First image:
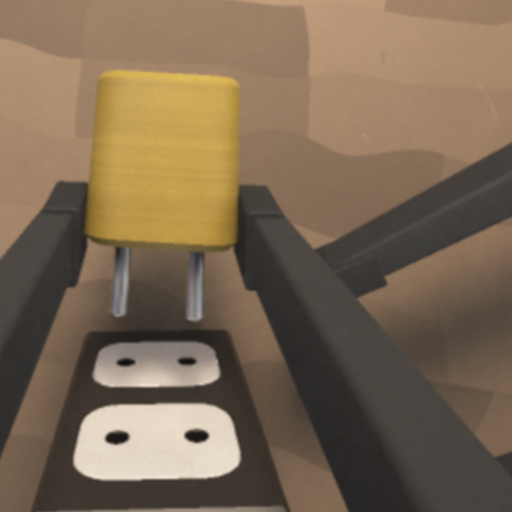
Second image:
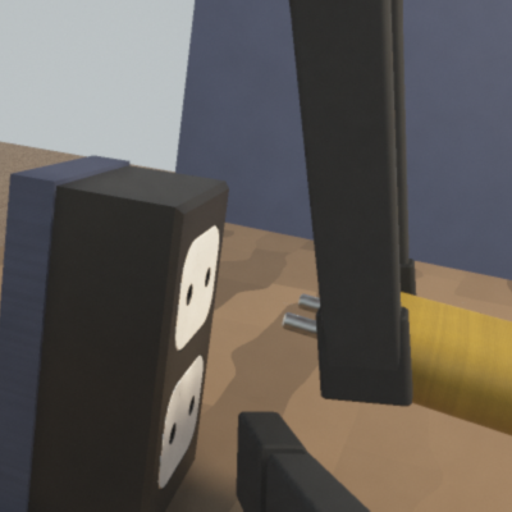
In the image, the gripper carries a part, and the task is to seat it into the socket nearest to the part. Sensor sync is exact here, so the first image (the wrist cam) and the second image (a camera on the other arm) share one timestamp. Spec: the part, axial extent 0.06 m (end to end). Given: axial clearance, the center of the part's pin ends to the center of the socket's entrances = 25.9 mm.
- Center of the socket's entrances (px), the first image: (157, 436)

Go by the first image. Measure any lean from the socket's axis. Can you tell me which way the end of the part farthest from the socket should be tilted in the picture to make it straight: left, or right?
Left

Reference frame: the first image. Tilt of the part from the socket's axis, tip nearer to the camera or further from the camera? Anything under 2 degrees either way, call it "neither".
Nearer

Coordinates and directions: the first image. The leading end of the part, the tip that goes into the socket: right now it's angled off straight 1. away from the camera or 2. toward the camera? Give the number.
2
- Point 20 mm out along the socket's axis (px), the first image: (156, 343)
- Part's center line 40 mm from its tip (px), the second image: (455, 358)
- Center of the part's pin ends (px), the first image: (156, 316)
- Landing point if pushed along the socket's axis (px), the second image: (198, 289)
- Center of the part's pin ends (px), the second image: (292, 309)
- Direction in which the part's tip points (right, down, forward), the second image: [-0.88, -0.21, 0.43]
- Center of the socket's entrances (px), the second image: (199, 285)
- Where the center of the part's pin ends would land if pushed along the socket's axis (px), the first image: (157, 434)

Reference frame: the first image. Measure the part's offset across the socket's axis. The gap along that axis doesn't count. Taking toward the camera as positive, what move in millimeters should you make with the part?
1.0 mm
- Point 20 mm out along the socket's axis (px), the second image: (270, 301)
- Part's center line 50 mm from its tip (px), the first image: (167, 112)

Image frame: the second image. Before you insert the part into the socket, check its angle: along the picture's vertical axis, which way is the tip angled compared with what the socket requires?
Up
